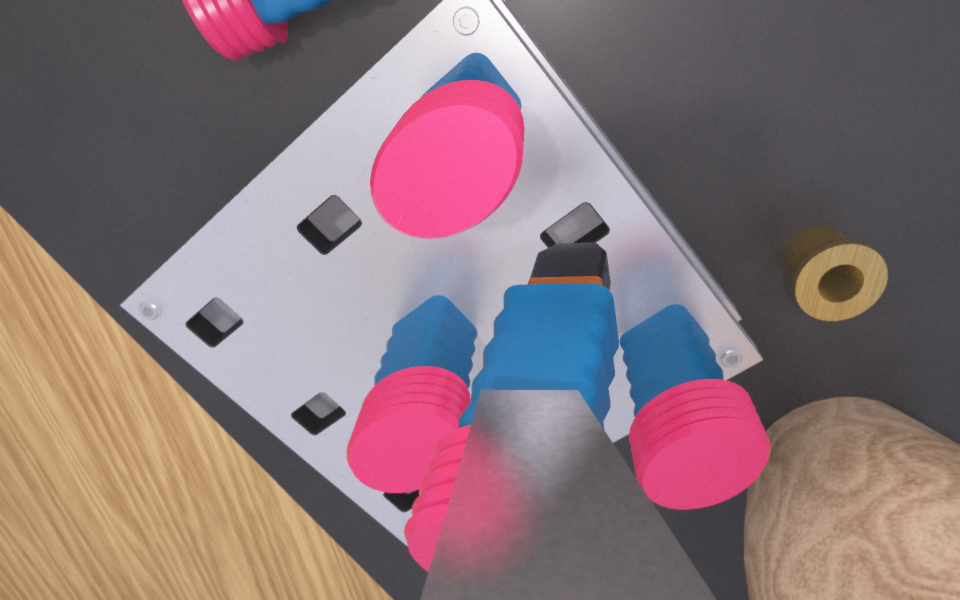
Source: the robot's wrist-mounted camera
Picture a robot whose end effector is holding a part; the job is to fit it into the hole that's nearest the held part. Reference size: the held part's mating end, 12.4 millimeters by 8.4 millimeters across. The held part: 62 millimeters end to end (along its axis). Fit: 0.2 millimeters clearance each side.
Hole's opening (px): [574, 233]
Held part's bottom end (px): [577, 254]
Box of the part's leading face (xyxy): [554, 242, 600, 266]
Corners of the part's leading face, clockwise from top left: [554, 243], [597, 242], [600, 265], [558, 266]
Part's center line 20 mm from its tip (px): [560, 325]
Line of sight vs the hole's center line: 24°
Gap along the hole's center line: 24.4 mm
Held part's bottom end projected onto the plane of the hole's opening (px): [571, 206]
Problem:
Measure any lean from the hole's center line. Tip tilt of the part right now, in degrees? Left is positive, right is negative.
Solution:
-12°
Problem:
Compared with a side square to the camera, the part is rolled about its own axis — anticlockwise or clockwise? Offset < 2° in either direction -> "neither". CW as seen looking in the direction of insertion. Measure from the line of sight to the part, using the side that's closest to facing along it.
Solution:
Anticlockwise
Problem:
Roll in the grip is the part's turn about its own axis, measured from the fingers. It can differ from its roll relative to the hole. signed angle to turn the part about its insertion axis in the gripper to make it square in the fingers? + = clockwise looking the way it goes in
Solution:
+9°
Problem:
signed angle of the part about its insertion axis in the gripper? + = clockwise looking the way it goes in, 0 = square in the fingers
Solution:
-9°
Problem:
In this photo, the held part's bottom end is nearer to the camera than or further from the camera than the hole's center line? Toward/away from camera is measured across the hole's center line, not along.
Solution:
Nearer
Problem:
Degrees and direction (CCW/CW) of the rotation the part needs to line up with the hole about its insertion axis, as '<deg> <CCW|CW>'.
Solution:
29 CCW
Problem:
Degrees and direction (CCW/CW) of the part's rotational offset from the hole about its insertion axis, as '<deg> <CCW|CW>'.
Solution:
29 CW
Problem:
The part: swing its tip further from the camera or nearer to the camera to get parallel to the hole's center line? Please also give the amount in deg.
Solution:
9° further
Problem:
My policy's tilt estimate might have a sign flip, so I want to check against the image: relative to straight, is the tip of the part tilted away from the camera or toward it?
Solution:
The tip is tilted toward the camera.
